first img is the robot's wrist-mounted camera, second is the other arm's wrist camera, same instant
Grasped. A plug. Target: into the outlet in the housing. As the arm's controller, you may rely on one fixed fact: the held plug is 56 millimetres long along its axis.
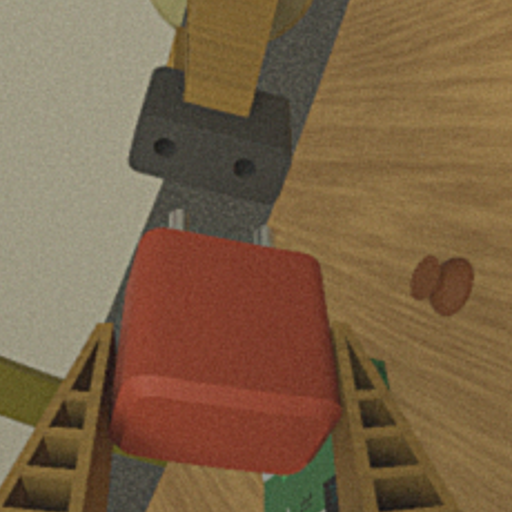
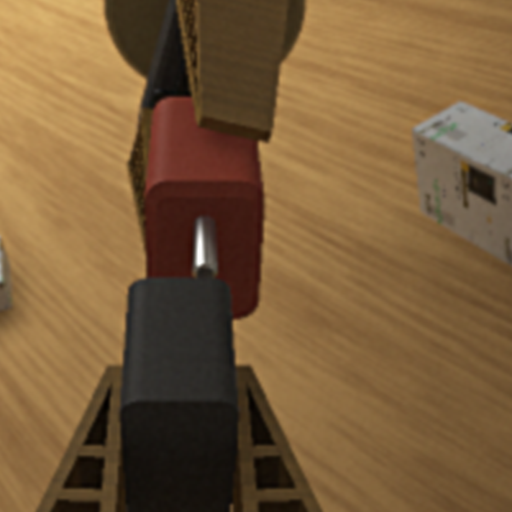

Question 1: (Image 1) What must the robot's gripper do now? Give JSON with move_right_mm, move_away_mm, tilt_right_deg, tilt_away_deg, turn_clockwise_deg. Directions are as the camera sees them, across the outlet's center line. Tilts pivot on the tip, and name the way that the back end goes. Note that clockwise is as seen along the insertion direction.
{"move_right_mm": -5.5, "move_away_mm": -6.4, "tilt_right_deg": -4, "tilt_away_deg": -2, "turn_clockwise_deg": 0}

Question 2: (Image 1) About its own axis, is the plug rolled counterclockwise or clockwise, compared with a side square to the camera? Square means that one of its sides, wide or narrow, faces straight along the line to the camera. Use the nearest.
clockwise

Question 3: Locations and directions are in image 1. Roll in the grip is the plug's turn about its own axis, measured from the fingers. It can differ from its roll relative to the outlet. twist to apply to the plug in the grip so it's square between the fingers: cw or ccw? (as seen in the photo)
ccw

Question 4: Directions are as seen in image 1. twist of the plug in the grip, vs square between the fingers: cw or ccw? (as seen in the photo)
cw
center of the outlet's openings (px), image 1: [205, 158]
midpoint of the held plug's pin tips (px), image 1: [222, 224]
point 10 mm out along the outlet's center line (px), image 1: [201, 183]
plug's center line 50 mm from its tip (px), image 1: [222, 410]
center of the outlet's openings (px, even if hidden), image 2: [174, 350]
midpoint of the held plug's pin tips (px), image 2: [204, 313]
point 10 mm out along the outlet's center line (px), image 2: [174, 309]
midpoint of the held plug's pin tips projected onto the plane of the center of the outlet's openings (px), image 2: [206, 374]
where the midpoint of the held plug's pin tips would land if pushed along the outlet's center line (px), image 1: [226, 183]

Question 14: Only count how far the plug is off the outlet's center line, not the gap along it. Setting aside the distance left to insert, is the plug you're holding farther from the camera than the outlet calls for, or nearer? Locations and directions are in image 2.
Farther
